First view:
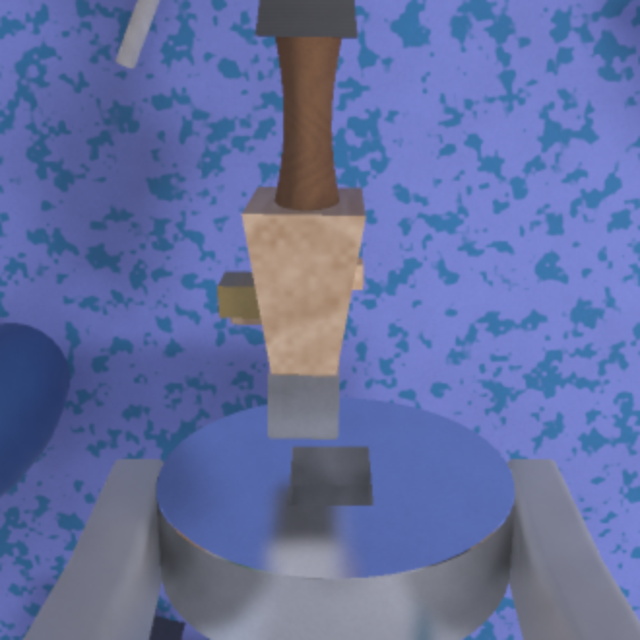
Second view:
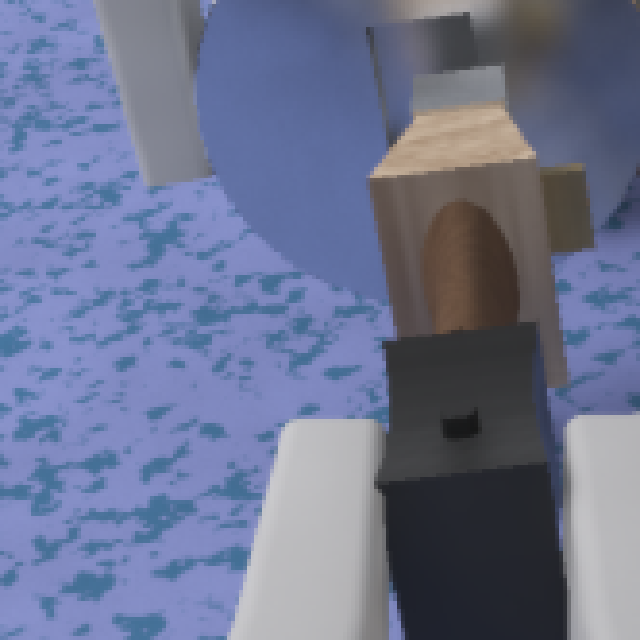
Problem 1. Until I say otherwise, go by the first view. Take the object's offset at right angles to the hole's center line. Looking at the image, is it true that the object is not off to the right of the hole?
Yes
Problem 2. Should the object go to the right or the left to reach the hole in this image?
The right
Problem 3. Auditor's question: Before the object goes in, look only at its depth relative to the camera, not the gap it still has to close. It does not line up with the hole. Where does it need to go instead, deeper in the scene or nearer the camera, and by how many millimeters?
Nearer the camera, 3 mm
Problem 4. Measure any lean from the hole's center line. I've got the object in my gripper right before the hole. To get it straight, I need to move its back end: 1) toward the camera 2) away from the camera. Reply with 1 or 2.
1
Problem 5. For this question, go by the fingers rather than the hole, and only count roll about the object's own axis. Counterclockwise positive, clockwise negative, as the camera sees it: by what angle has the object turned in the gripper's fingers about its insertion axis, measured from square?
8°
